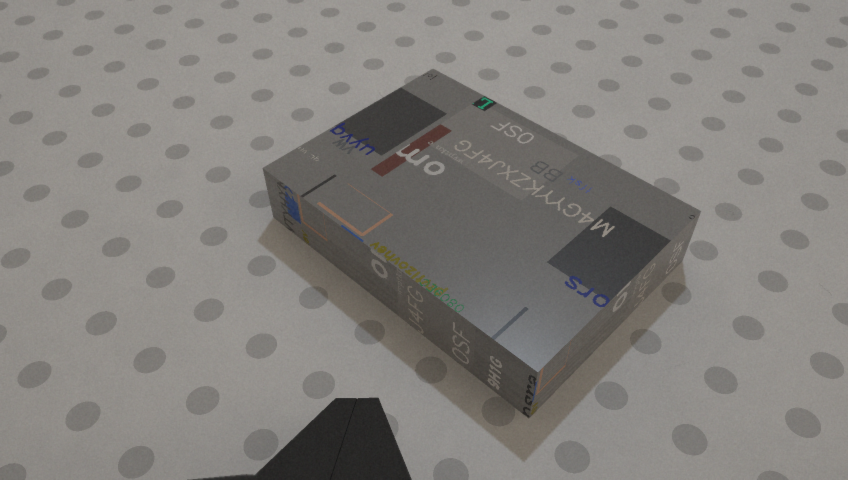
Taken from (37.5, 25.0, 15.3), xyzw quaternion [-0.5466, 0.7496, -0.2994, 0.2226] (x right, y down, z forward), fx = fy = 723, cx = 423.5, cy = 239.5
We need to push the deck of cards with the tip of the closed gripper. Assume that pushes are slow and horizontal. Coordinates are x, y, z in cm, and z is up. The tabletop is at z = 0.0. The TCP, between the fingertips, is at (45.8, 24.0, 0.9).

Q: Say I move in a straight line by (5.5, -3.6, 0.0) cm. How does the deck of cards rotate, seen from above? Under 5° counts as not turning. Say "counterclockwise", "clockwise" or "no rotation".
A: clockwise

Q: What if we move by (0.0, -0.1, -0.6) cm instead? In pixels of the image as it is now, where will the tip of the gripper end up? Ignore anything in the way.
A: (365, 432)

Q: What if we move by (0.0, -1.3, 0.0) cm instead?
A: (415, 403)

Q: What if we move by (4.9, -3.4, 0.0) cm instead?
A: (435, 235)

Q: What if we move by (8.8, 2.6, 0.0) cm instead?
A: (199, 190)
